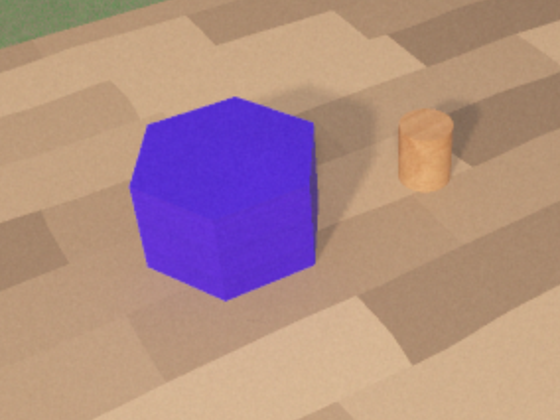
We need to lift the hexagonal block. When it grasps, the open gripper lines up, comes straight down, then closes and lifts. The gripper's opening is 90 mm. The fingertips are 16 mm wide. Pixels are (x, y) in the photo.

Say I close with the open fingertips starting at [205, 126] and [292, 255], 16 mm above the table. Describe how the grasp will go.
It's held firmly, and lifts cleanly.
